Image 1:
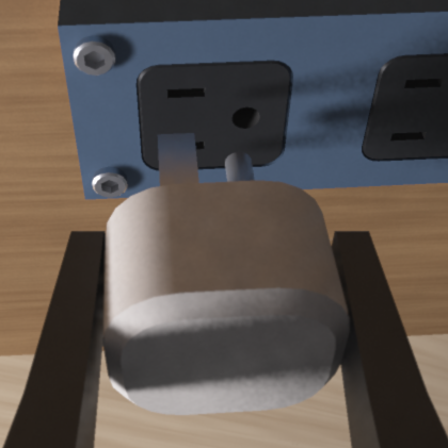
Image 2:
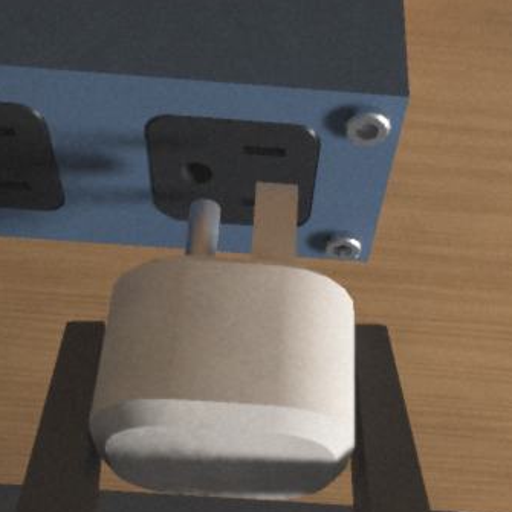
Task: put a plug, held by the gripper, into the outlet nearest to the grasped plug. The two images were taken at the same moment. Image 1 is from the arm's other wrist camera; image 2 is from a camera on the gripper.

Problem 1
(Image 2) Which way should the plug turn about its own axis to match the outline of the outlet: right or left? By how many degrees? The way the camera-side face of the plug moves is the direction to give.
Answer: 0.0 deg
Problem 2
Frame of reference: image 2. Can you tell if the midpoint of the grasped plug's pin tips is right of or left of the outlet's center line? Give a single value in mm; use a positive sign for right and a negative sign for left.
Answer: 2.2
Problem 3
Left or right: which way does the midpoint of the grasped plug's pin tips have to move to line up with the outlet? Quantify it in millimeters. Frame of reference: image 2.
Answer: 2.2 mm left
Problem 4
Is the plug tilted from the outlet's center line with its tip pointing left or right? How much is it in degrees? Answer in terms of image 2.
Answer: 0.1 deg left
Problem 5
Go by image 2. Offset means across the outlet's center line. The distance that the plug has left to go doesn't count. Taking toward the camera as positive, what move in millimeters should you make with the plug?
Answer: -2.4 mm
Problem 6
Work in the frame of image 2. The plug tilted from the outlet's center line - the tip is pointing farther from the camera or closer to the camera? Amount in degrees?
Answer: 1.4 deg closer
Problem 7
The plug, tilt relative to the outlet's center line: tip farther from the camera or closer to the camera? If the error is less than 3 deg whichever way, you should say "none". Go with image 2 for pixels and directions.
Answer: none
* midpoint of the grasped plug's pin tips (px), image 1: (205, 161)
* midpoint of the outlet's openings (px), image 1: (214, 119)
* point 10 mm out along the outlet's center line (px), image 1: (218, 156)
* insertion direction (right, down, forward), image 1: [-0.06, -0.74, 0.67]
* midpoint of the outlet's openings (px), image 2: (232, 176)
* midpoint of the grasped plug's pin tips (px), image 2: (242, 208)
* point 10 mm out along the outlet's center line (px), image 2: (227, 222)
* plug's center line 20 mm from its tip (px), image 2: (233, 316)
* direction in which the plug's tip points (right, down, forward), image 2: [0.04, -0.86, 0.51]
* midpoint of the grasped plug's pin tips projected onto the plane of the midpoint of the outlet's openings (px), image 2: (246, 167)
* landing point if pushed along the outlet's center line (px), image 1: (201, 129)
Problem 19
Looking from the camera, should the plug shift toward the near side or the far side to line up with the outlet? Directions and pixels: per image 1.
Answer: Near side
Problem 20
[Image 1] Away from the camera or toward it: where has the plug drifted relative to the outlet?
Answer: Away from it
